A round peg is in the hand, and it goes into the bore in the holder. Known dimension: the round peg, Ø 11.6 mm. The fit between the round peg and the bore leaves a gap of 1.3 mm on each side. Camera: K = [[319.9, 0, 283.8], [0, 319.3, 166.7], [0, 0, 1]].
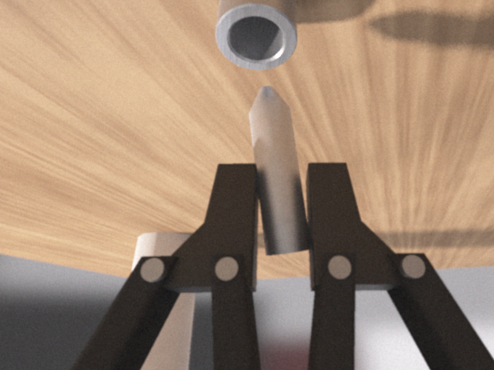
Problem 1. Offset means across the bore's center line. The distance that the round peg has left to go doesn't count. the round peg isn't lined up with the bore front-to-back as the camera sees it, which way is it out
back, away from the camera
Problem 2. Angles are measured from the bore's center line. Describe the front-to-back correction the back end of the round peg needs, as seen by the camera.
Leaning toward the camera
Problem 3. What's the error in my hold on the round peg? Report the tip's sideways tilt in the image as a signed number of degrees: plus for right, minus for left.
-8°
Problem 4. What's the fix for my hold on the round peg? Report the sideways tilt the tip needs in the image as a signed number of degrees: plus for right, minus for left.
8°
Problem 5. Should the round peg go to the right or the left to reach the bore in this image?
The left
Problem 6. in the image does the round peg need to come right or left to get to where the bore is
left
